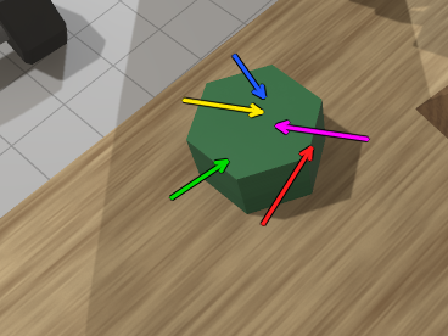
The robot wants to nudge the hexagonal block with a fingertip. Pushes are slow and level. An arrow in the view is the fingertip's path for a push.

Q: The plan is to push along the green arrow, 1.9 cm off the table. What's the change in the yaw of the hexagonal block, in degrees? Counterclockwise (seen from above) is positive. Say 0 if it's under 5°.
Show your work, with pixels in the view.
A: The push goes from (171, 197) to (226, 161).
In the view, it goes mostly right.
The center of mass is at (259, 138).
The push's line passes through the center of mass.
Pushing right, through the center of mass, slides it with almost no turn.
Answer: 0
